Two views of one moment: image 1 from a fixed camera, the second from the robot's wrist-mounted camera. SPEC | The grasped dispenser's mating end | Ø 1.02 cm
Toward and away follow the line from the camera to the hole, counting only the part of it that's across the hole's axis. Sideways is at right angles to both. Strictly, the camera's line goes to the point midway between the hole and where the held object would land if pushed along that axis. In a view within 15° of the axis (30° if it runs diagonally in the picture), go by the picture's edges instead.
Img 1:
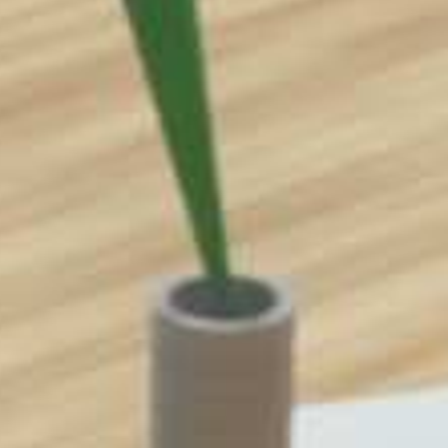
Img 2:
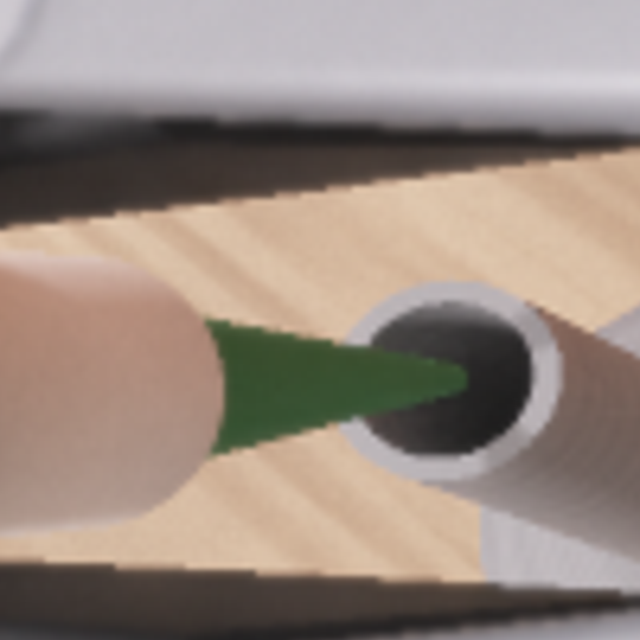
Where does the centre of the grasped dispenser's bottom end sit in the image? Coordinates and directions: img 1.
(223, 297)
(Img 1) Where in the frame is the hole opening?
(223, 298)
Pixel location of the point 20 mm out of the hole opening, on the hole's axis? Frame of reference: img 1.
(226, 102)
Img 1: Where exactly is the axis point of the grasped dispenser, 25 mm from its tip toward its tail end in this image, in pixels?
(172, 59)
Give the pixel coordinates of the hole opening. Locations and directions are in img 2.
(441, 380)
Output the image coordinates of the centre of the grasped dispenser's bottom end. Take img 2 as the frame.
(451, 378)
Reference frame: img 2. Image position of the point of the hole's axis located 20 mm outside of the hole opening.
(305, 322)
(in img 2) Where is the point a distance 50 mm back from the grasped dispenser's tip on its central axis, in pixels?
(112, 390)
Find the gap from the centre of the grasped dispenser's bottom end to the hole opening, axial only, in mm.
0.4 mm
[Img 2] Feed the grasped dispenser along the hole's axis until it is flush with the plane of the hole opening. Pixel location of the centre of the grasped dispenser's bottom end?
(453, 379)
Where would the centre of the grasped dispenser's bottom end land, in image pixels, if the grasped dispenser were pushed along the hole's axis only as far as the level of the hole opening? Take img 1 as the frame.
(223, 301)
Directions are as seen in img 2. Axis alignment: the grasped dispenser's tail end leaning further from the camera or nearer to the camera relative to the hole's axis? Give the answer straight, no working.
Nearer
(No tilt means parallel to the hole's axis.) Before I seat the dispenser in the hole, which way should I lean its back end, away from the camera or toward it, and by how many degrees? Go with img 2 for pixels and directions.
Away from the camera, by 7.9 degrees.
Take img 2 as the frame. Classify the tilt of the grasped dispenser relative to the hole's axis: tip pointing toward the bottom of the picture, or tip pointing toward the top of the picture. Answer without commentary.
Up
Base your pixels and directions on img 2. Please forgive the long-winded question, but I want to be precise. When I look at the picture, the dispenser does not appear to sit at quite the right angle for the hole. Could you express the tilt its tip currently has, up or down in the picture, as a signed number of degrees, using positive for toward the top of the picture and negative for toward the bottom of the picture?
+8.8°
